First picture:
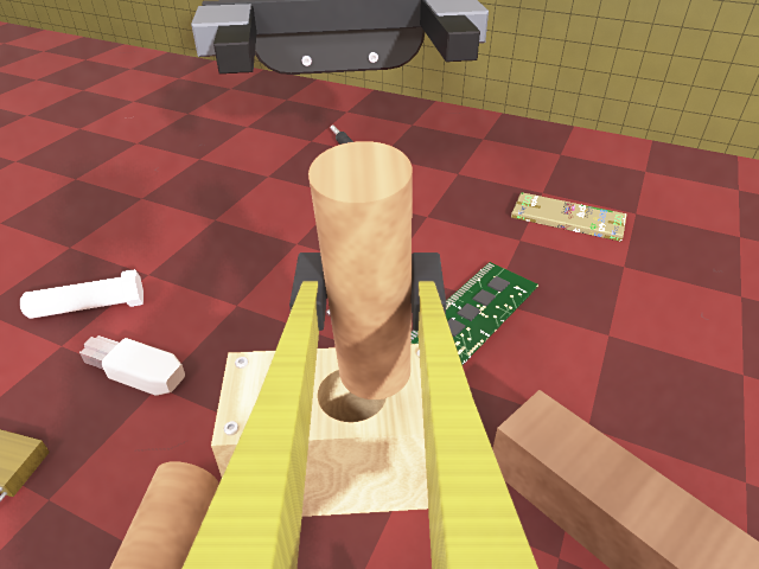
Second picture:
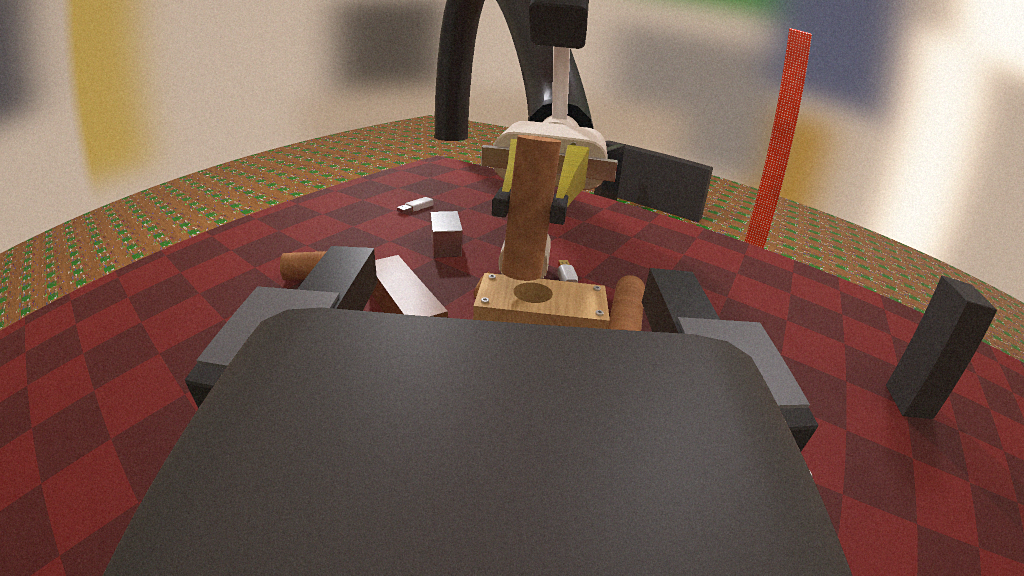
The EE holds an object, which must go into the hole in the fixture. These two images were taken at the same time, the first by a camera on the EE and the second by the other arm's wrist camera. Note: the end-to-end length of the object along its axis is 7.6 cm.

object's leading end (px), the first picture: [375, 368]
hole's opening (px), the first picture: [352, 393]
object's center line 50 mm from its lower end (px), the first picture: [366, 255]
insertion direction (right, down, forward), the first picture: [0.00, 0.76, 0.65]
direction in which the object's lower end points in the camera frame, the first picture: [0.04, 0.68, 0.73]
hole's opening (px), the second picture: [533, 292]
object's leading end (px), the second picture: [521, 272]
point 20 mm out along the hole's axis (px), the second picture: [536, 261]
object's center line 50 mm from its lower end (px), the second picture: [533, 186]
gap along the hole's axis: 12 mm
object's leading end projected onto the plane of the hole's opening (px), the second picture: [519, 290]
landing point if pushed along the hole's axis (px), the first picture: [375, 392]

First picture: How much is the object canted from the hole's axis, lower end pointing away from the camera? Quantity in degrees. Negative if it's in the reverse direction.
6.2

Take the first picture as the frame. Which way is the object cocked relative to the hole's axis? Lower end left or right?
right

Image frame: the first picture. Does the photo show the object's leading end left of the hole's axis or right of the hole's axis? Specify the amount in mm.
right, 8 mm

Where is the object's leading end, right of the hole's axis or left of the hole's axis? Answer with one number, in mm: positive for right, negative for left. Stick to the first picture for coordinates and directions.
8
